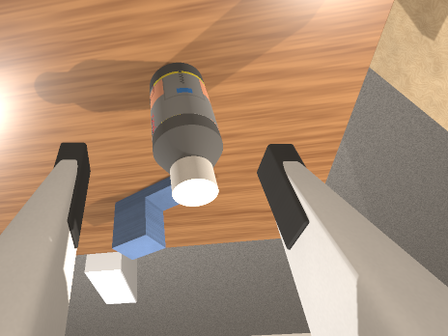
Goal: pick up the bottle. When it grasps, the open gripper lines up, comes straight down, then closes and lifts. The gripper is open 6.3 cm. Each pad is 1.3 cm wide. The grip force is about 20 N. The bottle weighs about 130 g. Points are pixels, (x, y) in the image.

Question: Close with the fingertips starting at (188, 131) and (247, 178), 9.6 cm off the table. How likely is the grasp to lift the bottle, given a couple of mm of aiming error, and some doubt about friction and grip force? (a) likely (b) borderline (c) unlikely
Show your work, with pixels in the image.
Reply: Way in: clear.
The fingers overlap it by 2.2 cm from their tips.
They meet a corner or a slope.
That's too steep for friction to hold.
Answer: c
